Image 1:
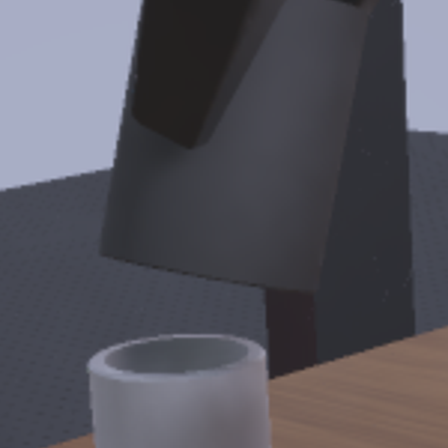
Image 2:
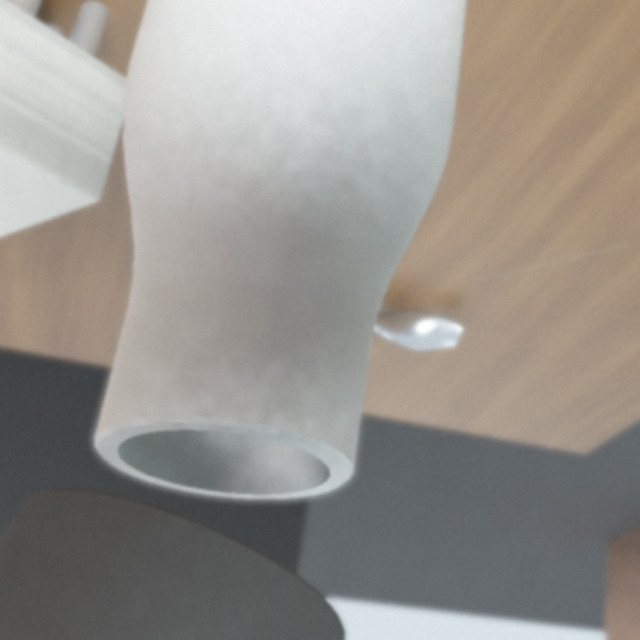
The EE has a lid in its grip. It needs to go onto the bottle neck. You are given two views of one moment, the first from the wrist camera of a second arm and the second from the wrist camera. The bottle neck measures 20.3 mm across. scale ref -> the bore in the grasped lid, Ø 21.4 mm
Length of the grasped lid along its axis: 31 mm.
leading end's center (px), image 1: x=207, y=273
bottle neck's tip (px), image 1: x=176, y=354
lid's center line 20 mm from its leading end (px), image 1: x=239, y=95
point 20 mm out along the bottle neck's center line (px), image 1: x=164, y=181
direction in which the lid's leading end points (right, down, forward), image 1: [-0.18, 0.98, 0.12]
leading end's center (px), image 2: x=187, y=574
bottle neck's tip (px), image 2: x=225, y=464
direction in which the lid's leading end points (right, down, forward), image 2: [0.27, -0.73, 0.63]
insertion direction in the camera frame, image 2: [0.03, -0.86, 0.51]
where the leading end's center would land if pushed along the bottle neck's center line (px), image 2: x=212, y=446
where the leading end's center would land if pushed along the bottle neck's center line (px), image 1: x=212, y=356
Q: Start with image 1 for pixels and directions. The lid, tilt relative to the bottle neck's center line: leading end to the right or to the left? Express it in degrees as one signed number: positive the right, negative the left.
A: -14
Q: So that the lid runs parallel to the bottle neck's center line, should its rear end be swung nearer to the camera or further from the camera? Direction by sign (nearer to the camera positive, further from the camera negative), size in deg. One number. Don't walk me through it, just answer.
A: 9
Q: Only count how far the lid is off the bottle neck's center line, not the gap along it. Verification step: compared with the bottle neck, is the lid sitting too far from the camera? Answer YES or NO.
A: NO
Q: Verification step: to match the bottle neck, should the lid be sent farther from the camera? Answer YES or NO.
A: YES
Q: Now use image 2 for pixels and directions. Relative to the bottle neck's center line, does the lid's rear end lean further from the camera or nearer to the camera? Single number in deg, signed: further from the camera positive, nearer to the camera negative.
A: -5
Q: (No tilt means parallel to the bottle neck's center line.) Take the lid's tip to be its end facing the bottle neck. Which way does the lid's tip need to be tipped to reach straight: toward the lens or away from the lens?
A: Toward the lens, by 5°.
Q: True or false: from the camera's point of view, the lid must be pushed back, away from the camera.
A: True
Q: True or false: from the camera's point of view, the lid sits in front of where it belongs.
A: True
